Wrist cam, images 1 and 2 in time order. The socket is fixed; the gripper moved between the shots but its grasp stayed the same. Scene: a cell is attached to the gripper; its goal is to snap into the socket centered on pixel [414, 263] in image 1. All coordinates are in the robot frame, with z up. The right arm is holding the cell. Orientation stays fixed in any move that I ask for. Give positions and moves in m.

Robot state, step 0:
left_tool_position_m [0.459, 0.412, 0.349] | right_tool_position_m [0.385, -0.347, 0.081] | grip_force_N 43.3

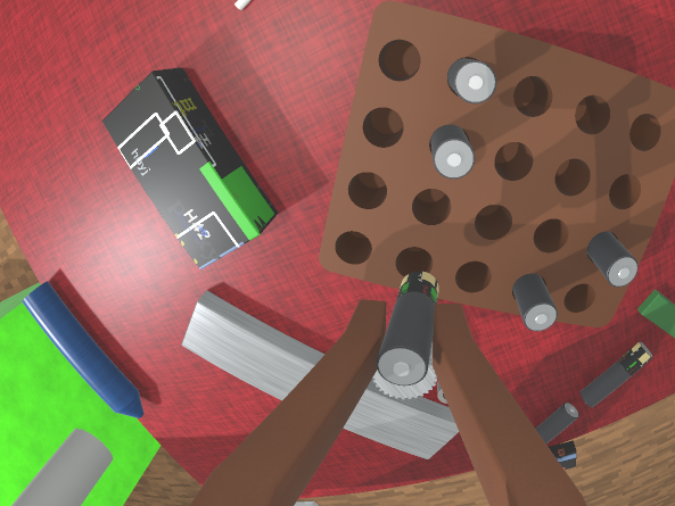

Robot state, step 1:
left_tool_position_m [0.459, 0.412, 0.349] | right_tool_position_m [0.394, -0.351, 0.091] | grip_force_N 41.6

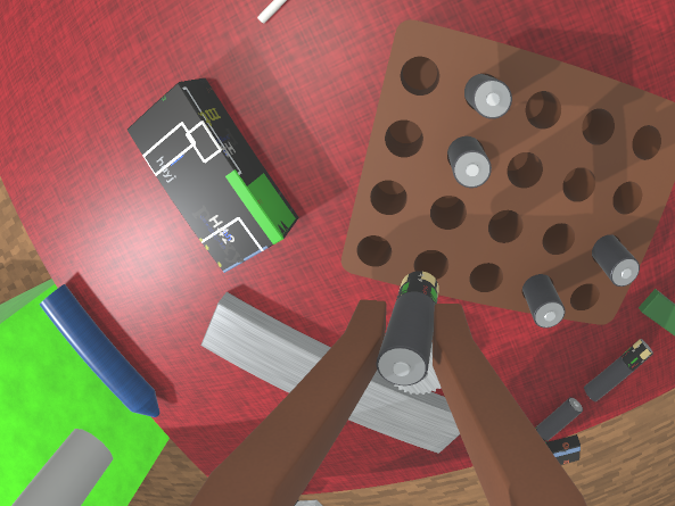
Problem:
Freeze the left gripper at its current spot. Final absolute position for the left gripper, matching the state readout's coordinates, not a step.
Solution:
[0.459, 0.412, 0.349]
